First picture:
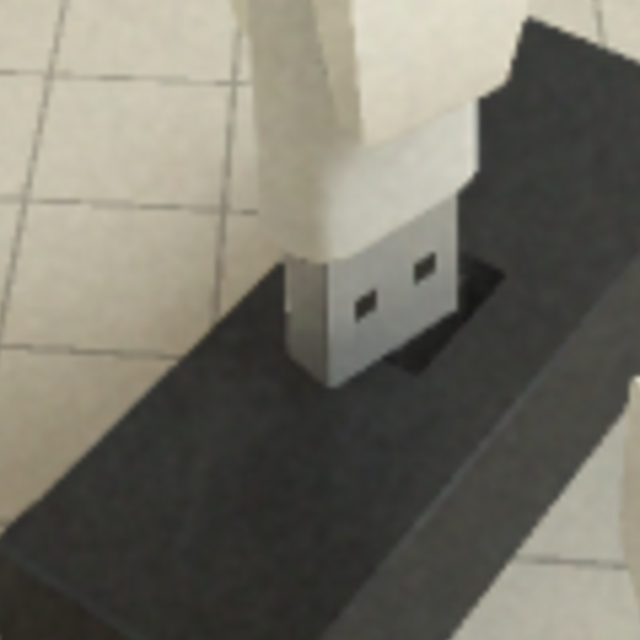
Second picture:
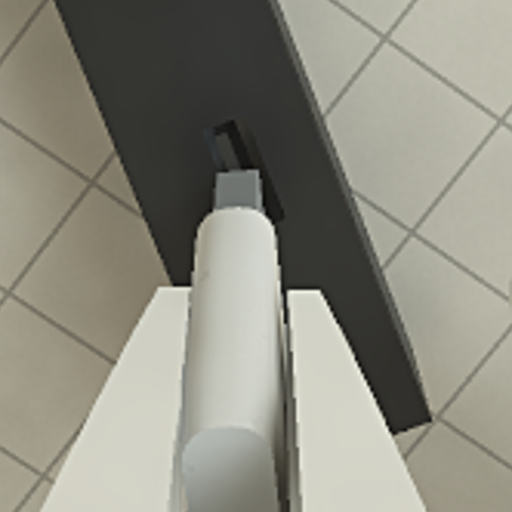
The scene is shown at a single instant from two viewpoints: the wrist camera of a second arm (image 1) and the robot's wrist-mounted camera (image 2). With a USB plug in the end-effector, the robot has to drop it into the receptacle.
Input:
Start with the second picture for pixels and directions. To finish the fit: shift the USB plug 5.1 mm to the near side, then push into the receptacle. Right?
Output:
No. Tilt the USB plug's rear end 2° right and 2° to the near side, pivoting on its tip. Roll it 15° counterclockwise, as seen from its rear end. Then make that move, and push it straight in.
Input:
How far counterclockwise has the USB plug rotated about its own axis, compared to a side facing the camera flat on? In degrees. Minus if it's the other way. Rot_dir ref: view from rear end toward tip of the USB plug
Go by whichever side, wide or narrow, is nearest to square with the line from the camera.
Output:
7
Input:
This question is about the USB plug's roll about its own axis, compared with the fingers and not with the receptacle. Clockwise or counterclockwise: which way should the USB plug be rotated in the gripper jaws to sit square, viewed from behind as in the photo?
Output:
Clockwise
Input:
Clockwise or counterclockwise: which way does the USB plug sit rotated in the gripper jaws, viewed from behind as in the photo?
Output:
Counterclockwise
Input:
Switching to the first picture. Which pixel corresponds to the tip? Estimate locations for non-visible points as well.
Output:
(374, 331)
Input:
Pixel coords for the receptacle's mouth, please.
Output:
(434, 309)
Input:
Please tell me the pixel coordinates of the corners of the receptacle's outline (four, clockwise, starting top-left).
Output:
(450, 246), (508, 274), (417, 377), (357, 345)
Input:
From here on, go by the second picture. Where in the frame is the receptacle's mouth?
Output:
(244, 175)
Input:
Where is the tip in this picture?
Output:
(243, 223)
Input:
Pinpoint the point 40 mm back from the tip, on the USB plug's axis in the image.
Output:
(235, 468)
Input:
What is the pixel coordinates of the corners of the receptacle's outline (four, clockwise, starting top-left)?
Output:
(202, 131), (245, 115), (286, 219), (244, 234)
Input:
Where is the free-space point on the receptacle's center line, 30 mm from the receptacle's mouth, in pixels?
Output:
(254, 319)
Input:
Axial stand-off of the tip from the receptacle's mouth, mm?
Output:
0.4 mm
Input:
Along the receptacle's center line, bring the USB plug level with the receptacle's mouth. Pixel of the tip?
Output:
(243, 221)
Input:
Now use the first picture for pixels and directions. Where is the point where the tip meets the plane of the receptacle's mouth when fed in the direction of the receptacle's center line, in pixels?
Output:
(374, 336)
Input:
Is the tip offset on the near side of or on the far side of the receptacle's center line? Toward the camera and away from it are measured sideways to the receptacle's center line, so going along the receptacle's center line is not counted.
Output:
Near side
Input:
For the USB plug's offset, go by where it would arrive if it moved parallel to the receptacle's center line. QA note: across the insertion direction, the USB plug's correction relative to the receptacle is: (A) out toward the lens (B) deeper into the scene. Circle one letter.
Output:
B
